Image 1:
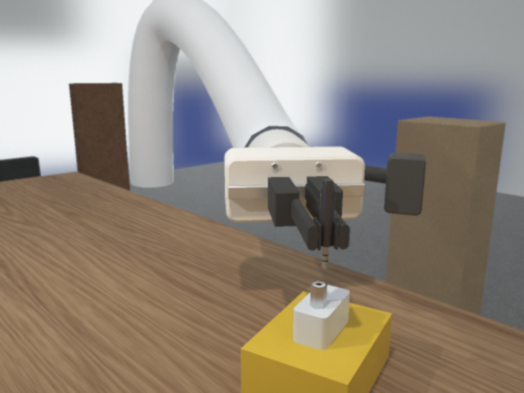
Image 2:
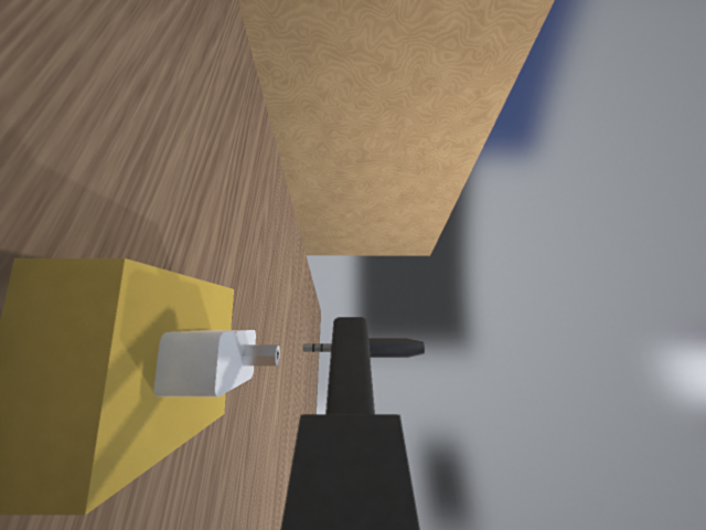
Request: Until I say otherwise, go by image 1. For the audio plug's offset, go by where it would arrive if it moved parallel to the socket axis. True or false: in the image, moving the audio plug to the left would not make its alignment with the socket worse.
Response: True
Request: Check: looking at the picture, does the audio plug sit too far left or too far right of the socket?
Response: Too far right
